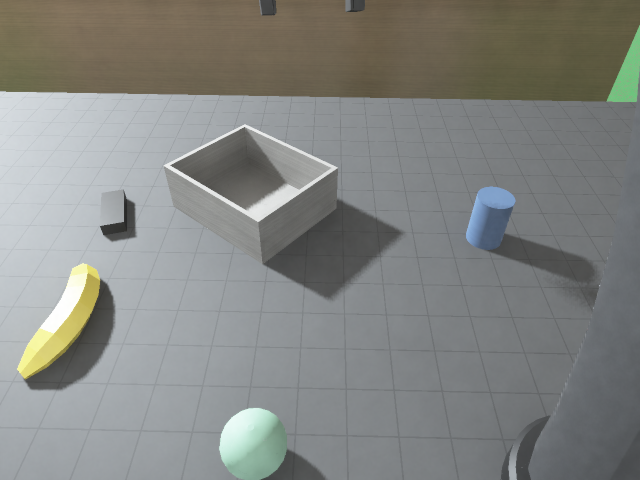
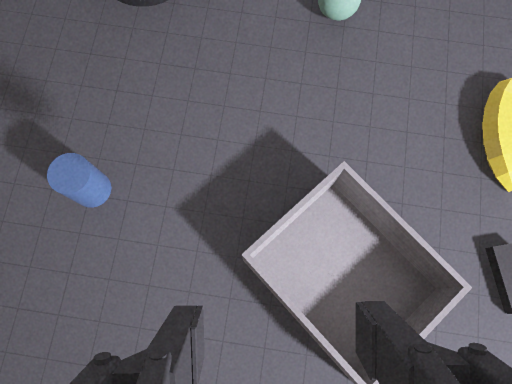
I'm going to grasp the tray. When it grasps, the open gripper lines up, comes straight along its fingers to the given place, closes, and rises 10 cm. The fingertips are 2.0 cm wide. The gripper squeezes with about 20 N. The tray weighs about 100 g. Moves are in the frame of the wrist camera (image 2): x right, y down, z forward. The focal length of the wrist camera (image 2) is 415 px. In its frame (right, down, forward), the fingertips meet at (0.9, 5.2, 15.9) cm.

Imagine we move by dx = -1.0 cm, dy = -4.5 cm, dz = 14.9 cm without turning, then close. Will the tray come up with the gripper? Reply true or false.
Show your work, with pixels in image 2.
Open fingertips: (215, 202) and (294, 200)
Their height above the table: 3.5 cm
Way in: a finger hits the tray at (297, 211).
Answer: false

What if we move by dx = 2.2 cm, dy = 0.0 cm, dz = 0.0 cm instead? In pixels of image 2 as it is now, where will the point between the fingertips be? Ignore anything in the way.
(336, 328)

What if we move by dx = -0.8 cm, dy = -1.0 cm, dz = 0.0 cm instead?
(260, 303)
